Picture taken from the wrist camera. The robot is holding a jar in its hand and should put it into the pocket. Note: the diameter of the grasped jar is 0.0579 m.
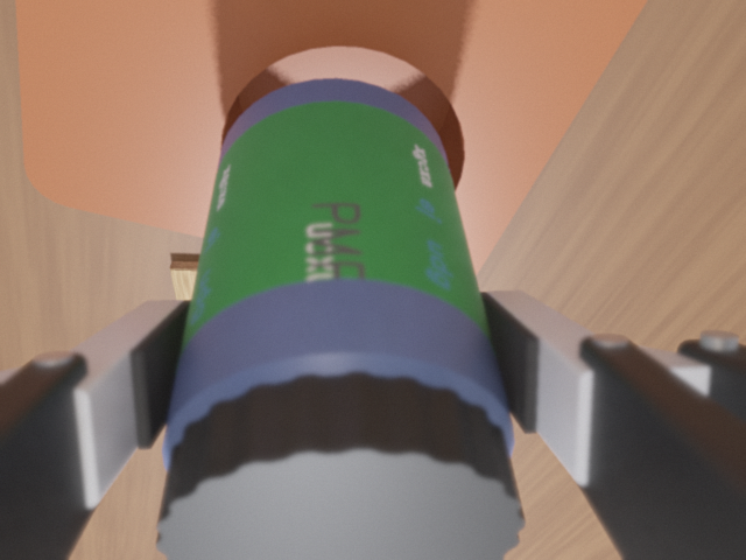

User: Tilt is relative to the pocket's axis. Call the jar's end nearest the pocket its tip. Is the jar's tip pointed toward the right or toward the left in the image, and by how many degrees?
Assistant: Toward the left, 2°

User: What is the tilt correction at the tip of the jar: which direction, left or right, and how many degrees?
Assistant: Right, 2°

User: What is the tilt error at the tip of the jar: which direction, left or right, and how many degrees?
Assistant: Left, 2°

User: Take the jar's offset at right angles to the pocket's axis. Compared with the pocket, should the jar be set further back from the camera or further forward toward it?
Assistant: Further back

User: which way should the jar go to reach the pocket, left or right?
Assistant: right

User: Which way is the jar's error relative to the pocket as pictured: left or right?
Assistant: Left
